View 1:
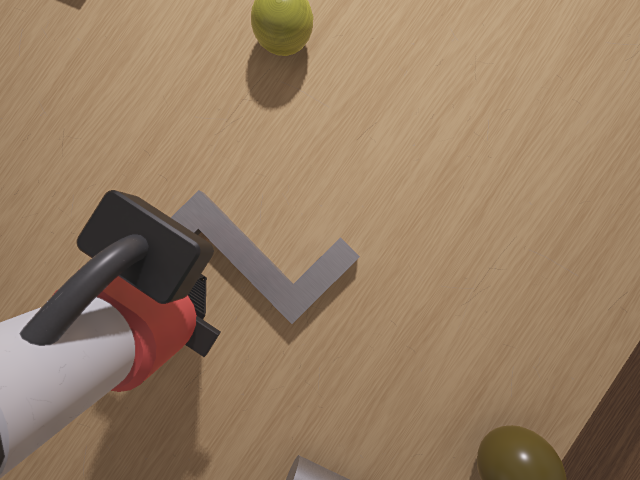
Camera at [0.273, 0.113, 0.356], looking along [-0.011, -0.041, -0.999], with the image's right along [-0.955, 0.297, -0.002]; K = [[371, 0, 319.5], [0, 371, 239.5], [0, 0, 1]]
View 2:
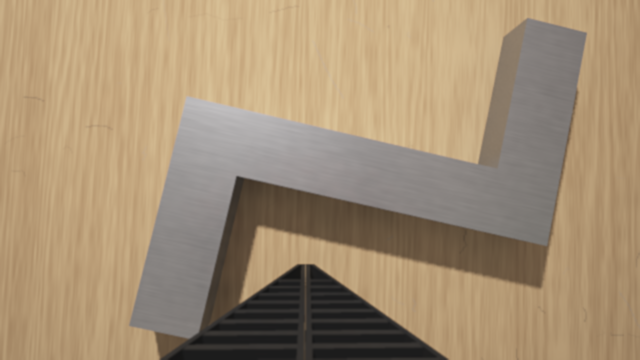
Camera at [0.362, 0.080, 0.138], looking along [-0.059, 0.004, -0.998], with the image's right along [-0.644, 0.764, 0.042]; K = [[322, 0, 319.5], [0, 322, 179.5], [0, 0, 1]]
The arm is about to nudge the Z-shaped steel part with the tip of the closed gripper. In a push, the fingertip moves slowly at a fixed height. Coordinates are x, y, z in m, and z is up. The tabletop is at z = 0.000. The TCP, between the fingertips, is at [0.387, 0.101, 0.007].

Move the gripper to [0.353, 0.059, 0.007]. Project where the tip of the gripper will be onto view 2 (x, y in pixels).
[280, 143]

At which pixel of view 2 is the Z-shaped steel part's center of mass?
[365, 173]

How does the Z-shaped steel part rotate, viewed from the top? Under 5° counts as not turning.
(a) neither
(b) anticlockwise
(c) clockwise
c
